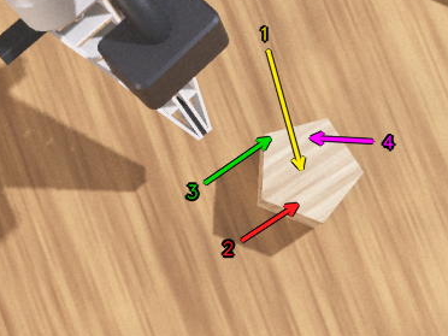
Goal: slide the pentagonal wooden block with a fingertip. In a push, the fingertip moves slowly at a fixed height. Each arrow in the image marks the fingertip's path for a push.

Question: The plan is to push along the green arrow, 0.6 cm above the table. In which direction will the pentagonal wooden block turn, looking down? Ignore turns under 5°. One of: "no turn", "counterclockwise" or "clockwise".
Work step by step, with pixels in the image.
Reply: The push goes from [205, 182] to [268, 139].
In the image, it goes mostly right.
The center of mass is at [304, 173]. Projected to the push's height, it's at [301, 176].
The push's line passes above the center of mass.
Pushing right, above the center of mass, turns it clockwise.
Answer: clockwise
